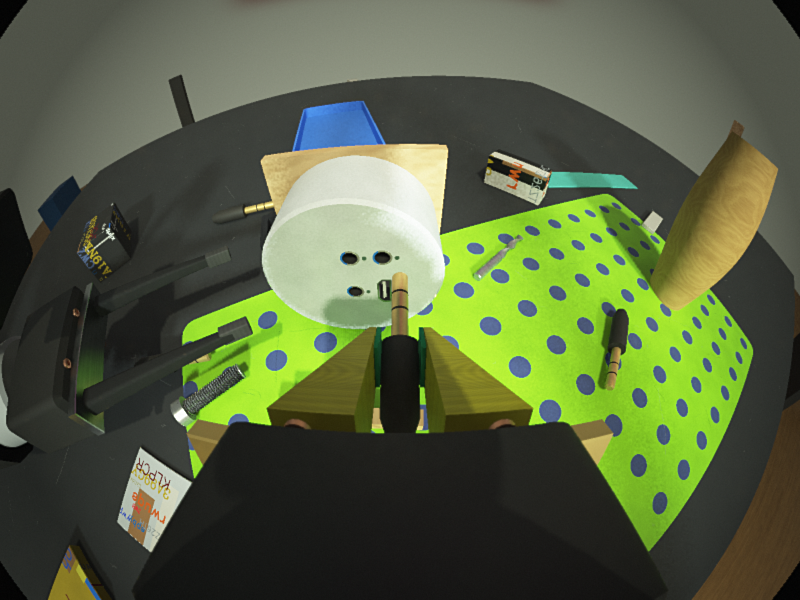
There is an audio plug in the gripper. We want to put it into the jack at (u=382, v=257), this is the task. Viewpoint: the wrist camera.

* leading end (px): (400,275)
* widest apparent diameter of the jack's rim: 16 px
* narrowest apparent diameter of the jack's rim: 12 px
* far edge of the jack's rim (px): (382,263)
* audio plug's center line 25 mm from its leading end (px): (400,330)
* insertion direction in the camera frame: [-0.02, -0.78, 0.62]
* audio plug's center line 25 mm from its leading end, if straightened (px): (401,327)
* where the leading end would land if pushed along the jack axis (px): (399,261)
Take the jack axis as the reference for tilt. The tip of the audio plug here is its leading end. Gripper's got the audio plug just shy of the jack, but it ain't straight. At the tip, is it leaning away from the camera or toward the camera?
Toward
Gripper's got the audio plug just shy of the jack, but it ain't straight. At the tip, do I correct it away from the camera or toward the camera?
Away
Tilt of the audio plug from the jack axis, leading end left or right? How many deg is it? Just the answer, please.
0.8 degrees right
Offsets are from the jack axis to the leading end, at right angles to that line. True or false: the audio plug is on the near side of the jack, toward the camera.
False
